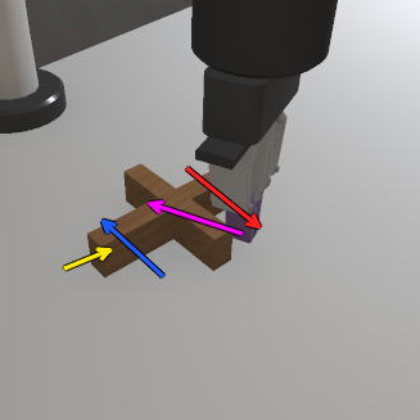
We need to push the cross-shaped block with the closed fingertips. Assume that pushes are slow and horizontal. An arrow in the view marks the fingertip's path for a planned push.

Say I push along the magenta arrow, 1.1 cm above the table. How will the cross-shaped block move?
It slides, and turns counterclockwise by about 20° (seen from above).
